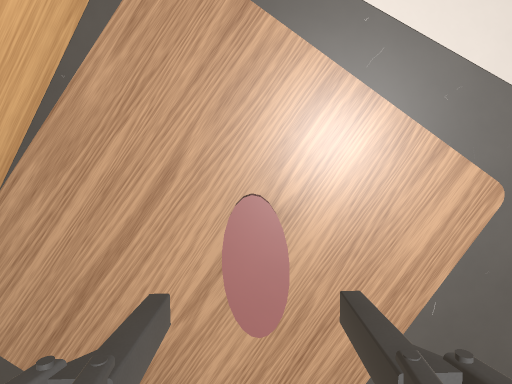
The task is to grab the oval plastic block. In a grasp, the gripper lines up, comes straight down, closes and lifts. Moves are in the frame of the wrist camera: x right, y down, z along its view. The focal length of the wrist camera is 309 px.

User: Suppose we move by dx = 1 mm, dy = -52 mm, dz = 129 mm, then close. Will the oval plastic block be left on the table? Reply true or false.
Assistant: true

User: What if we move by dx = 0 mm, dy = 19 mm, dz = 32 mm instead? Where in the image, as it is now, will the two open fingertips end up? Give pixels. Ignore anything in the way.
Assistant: (186, 322) and (324, 320)

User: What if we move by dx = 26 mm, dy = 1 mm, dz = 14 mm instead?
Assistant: (228, 301) and (382, 299)

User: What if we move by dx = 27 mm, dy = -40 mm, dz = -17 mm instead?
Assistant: (226, 227) and (418, 224)

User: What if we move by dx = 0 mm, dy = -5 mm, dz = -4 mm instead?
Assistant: (167, 301) and (342, 299)

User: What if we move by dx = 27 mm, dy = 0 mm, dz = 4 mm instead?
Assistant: (229, 306) and (394, 304)

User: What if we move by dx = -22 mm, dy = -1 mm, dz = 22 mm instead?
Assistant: (139, 292) and (286, 290)

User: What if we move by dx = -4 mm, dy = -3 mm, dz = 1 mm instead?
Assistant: (161, 302) and (329, 300)

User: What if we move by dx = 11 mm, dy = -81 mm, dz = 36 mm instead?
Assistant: (206, 144) and (342, 143)
